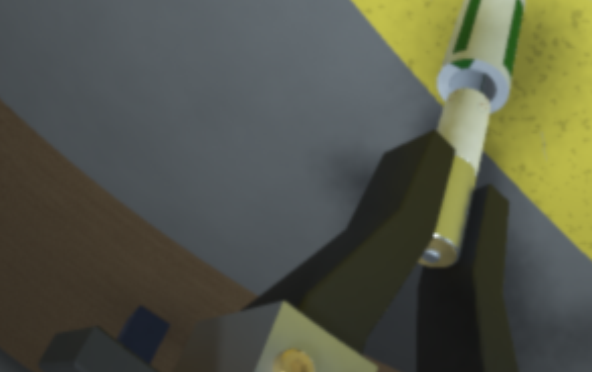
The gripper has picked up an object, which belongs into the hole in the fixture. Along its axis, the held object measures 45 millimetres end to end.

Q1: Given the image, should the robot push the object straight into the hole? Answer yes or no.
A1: Yes. It's lined up and straight, so slide it straight in.
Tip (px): (468, 104)
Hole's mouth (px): (472, 87)
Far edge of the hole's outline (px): (468, 105)
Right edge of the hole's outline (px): (496, 93)
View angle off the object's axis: 41 degrees
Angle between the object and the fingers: 0 degrees
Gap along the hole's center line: 6.4 mm
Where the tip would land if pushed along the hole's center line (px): (472, 87)
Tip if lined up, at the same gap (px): (468, 104)
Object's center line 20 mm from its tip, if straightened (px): (453, 164)
